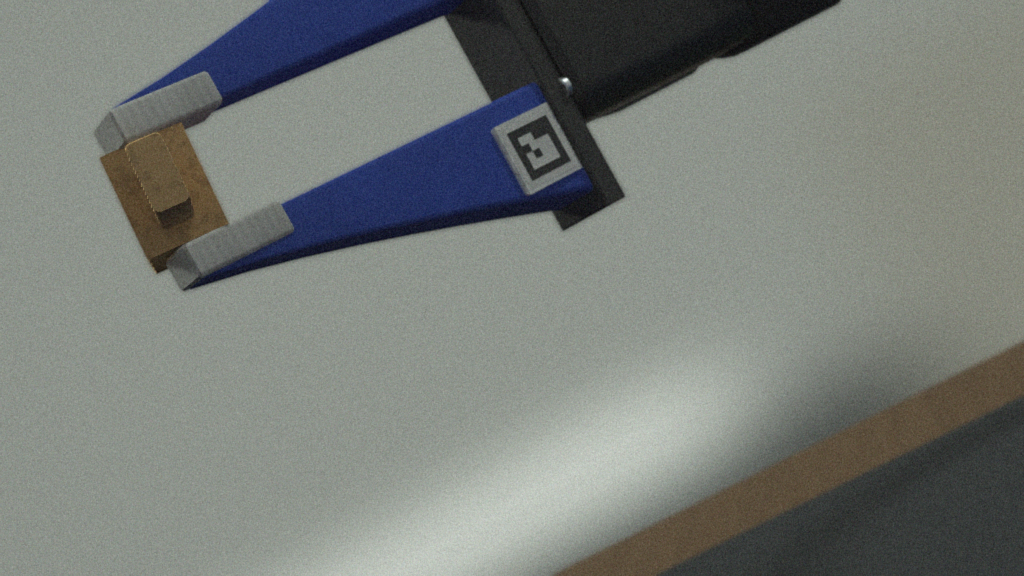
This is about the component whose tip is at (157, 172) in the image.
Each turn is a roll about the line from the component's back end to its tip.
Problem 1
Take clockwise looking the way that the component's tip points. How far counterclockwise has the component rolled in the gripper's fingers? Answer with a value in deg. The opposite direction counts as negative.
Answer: 4
